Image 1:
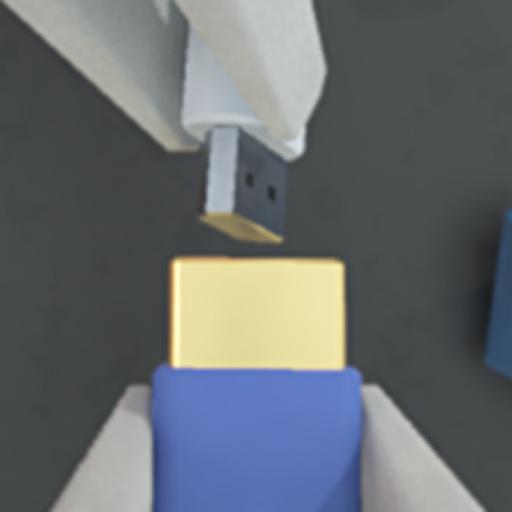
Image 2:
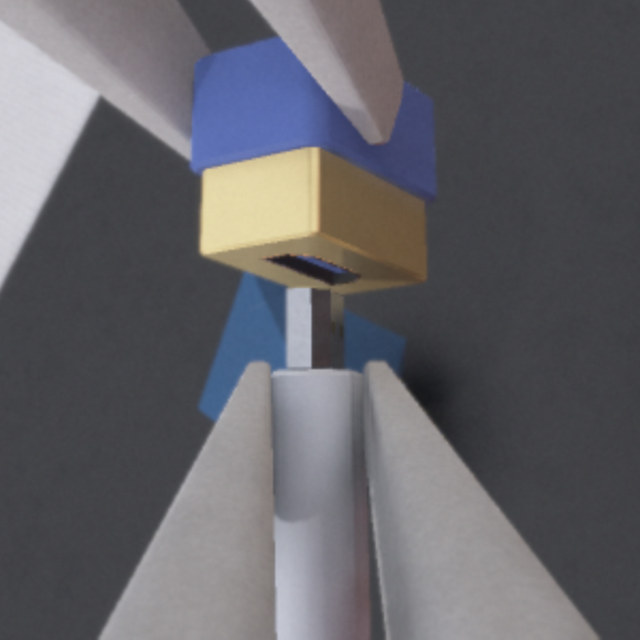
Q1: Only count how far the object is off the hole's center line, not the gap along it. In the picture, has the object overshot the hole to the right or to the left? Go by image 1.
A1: It has overshot to the left.

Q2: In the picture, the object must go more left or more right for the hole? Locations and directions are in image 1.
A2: More right

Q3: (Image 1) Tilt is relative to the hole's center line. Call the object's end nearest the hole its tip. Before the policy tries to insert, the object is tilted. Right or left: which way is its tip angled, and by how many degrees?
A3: Left, 3 degrees

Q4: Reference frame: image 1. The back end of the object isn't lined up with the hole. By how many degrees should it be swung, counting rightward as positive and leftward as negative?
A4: -3°

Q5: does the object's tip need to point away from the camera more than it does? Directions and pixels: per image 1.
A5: yes

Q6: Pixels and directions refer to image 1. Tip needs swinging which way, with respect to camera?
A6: Away from the camera.

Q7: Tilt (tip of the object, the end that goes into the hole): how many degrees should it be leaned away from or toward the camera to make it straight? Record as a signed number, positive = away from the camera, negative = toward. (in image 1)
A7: 7°

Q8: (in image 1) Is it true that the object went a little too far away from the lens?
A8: No
